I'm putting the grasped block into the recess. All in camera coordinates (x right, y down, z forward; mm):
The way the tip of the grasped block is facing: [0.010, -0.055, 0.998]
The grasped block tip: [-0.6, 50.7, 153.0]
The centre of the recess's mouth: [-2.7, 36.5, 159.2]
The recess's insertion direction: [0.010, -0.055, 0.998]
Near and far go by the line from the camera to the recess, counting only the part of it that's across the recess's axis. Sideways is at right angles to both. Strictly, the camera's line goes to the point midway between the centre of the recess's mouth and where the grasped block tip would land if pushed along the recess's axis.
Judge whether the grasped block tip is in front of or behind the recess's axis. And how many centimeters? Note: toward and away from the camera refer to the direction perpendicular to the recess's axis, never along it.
1.37 cm behind

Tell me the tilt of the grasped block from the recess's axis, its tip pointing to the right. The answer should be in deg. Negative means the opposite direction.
0

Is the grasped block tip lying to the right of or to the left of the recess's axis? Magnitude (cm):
0.30 cm right
